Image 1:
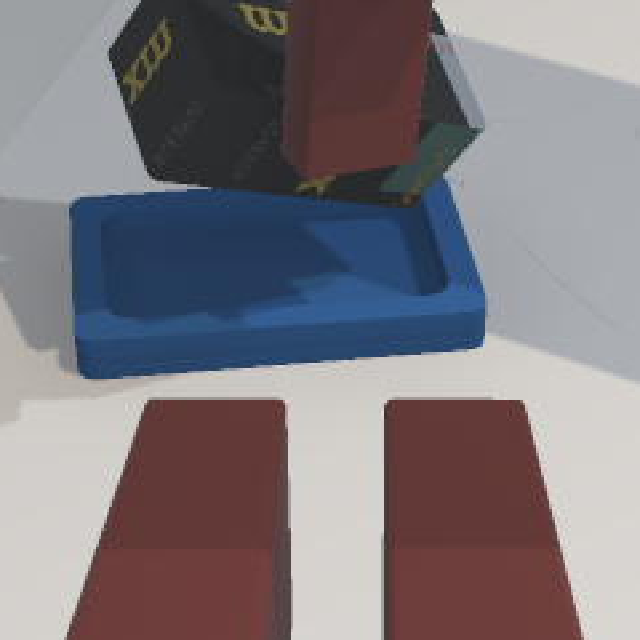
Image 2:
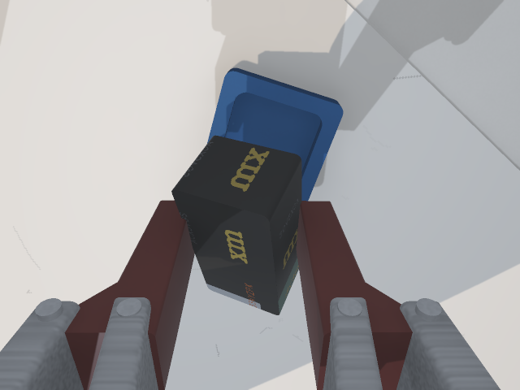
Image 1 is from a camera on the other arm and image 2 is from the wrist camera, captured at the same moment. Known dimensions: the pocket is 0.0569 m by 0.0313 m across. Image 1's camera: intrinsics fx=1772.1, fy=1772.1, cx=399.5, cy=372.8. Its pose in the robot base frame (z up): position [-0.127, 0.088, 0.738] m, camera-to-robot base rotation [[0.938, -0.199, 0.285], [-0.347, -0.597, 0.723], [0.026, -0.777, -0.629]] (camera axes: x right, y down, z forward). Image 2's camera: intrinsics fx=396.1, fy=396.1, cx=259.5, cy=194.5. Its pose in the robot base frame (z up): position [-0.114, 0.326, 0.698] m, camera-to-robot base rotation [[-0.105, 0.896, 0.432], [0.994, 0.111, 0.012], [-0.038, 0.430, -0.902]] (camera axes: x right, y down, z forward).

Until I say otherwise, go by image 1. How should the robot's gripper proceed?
Tilt the held block's rear end 30° to the left and 13° away from the viewer, pivoting on its leading end. Turn it 17° clockwise, as seen from its rear end. Shift the held block 2.5 mm toward the viewer. Then guide it straight in.
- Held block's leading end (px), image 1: (266, 131)
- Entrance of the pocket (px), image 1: (272, 251)
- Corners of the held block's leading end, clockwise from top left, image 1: (104, 46), (367, 89), (417, 210), (148, 180)
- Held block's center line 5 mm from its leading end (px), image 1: (281, 111)
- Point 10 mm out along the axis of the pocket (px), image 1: (271, 202)
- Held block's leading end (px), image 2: (262, 206)
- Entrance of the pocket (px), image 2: (257, 177)
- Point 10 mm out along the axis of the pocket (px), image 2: (256, 188)
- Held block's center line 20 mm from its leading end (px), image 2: (234, 256)
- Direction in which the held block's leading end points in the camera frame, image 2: [0.40, -0.71, 0.58]
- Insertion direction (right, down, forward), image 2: [0.04, -0.43, 0.90]
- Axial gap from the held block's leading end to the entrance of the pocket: 22.3 mm
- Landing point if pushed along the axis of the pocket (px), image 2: (264, 178)
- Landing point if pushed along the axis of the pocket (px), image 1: (269, 243)
